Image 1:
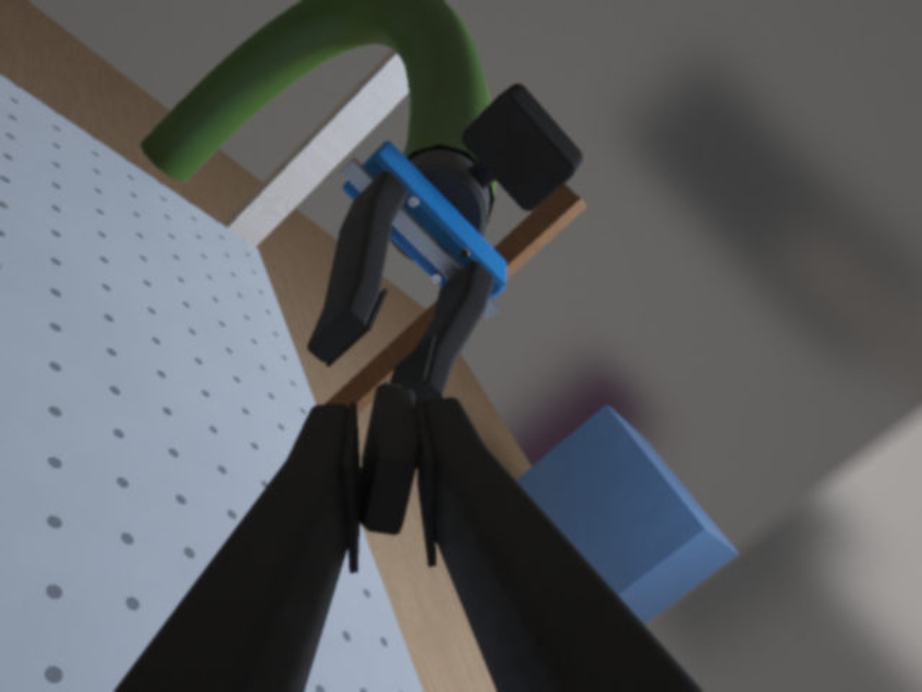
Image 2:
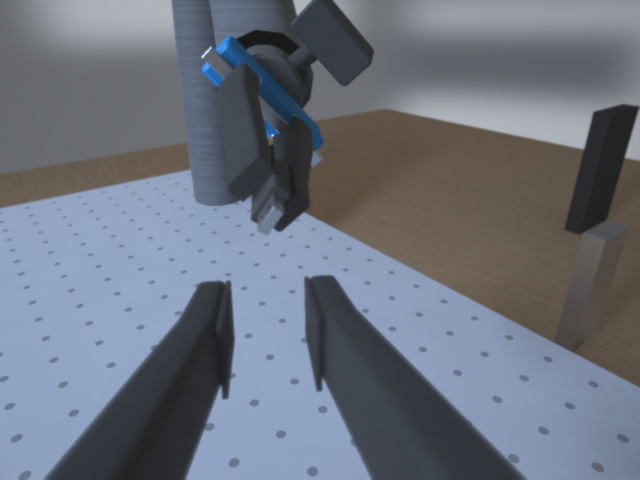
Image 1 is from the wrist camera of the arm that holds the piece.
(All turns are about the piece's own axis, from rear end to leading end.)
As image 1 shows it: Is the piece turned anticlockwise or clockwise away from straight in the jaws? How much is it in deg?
clockwise, 13.8 deg
